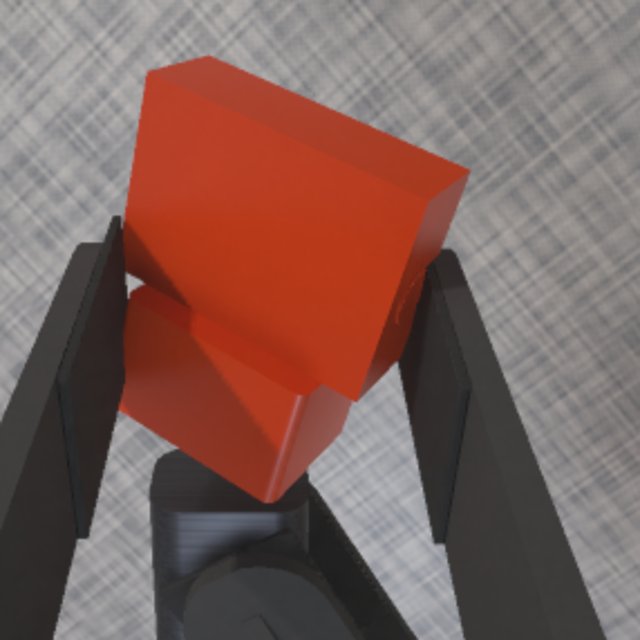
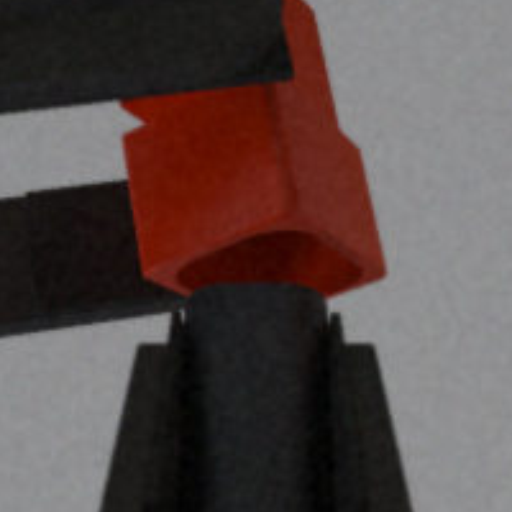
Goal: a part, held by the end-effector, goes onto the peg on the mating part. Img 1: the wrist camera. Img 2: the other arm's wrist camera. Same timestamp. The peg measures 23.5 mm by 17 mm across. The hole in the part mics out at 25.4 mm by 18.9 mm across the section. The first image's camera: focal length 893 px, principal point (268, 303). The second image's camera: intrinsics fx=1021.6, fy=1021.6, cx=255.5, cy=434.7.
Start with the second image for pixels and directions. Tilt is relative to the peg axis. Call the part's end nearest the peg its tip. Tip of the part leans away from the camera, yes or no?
Yes

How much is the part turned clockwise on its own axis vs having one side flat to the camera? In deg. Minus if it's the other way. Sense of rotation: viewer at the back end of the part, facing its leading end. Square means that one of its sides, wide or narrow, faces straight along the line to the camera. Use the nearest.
25

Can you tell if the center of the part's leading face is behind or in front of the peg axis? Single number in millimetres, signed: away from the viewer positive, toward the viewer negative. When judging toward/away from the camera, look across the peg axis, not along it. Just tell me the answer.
0

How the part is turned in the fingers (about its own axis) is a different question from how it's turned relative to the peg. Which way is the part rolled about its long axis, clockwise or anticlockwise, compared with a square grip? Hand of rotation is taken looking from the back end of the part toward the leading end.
clockwise

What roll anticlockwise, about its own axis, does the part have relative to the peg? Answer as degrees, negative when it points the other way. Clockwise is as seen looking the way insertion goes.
-31

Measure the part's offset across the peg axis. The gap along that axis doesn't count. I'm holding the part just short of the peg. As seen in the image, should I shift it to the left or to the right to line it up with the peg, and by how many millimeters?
To the left, 2 mm

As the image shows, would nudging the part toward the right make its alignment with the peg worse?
Yes

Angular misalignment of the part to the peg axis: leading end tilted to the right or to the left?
right

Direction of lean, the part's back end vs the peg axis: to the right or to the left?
left
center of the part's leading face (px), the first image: (228, 417)
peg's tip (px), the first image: (230, 478)
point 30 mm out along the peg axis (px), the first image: (228, 292)
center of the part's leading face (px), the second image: (272, 276)
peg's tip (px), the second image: (255, 337)
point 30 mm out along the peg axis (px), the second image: (255, 151)
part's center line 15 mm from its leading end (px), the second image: (251, 172)
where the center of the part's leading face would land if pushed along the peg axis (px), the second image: (272, 338)
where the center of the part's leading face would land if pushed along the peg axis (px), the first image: (229, 470)

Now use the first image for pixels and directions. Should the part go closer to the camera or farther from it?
Closer
